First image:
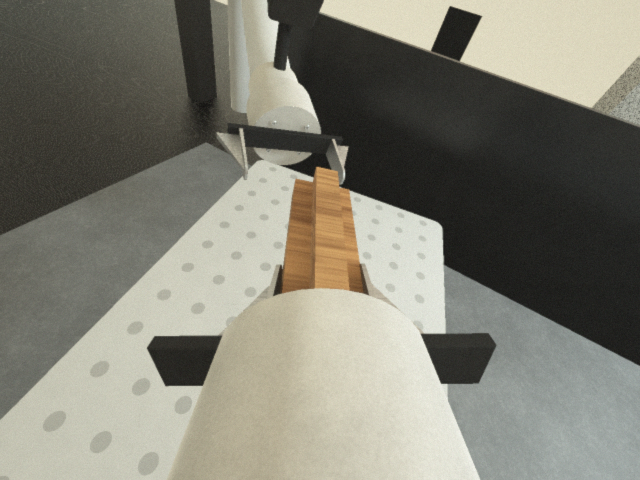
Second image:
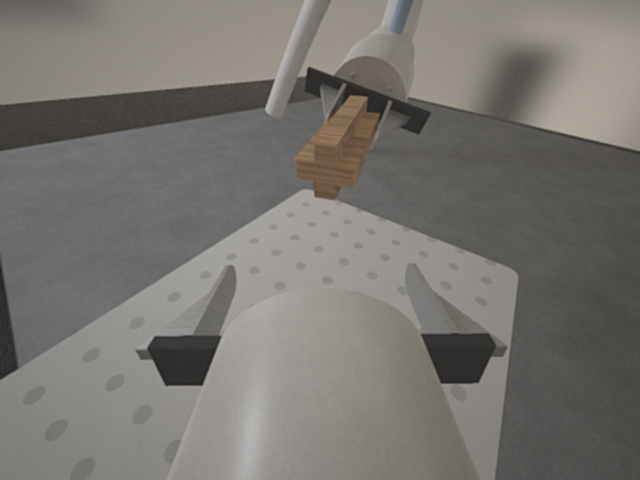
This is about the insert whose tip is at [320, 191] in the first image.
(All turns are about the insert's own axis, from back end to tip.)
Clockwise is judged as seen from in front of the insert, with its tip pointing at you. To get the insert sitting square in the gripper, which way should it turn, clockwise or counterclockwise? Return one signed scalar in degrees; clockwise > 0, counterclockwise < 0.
14

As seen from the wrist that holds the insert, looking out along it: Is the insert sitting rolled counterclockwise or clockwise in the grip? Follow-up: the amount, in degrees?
clockwise, 14 degrees

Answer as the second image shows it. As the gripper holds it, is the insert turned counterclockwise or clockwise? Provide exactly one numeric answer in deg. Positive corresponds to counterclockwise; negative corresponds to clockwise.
14

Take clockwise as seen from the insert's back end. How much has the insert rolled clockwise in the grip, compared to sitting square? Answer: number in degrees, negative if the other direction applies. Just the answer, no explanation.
14

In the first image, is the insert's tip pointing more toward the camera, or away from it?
away
